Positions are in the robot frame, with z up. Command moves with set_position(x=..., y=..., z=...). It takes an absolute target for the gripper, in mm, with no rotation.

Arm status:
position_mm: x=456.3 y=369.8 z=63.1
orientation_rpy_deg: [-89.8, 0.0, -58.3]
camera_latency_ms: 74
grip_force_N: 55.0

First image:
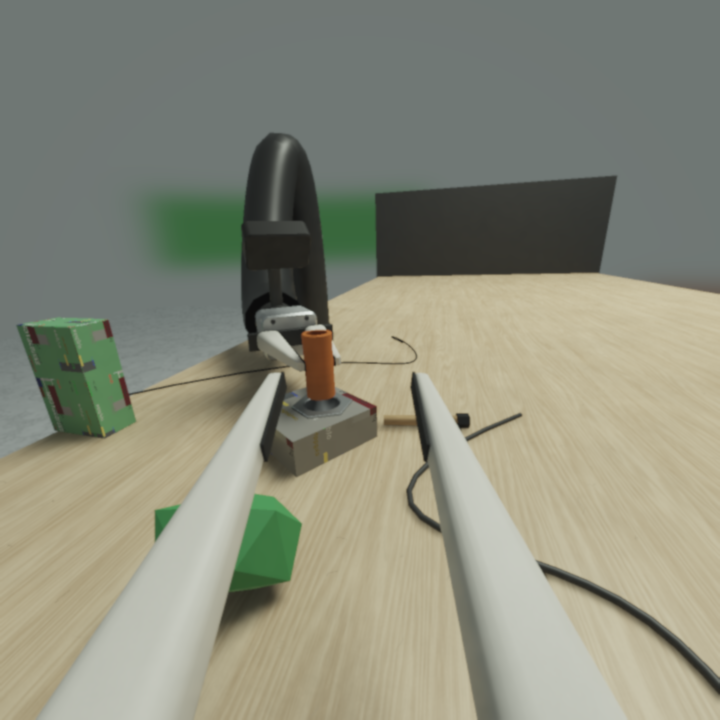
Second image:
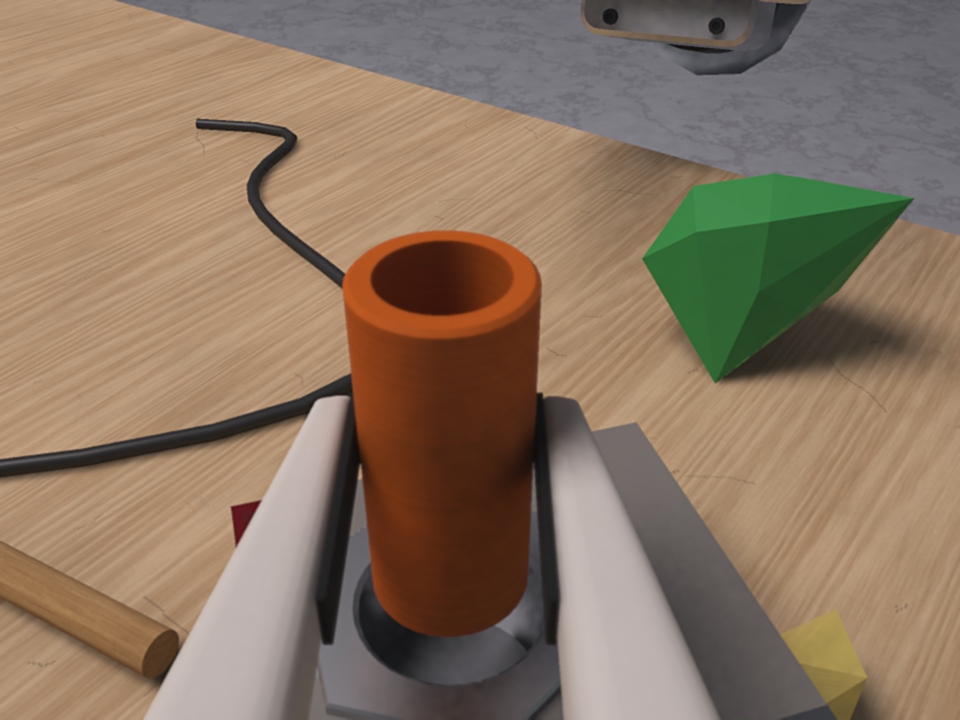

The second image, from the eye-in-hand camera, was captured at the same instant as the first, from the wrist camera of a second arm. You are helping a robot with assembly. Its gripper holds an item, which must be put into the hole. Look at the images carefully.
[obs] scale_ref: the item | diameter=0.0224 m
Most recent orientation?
[-89.8, 0.0, -58.3]

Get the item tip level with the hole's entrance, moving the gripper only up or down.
set_position(x=456.3, y=369.8, z=56.1)
